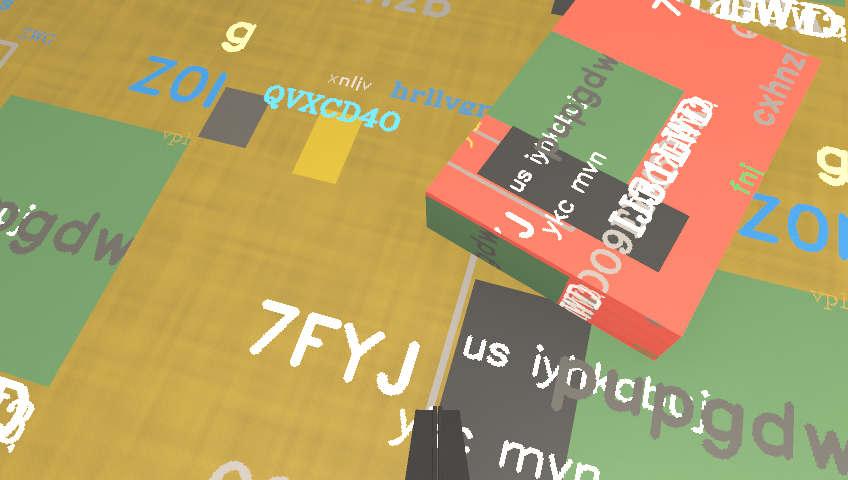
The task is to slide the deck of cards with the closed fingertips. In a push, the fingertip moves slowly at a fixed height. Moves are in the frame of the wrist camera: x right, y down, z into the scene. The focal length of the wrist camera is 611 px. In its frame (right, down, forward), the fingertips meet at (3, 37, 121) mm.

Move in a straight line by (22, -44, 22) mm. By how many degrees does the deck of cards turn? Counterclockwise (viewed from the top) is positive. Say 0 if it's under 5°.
-6

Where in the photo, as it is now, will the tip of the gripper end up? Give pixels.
(531, 208)

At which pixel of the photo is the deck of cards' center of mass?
(624, 143)

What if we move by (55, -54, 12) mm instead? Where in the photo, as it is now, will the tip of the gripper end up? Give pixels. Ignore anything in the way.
(689, 160)

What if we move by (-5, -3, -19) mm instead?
(407, 442)
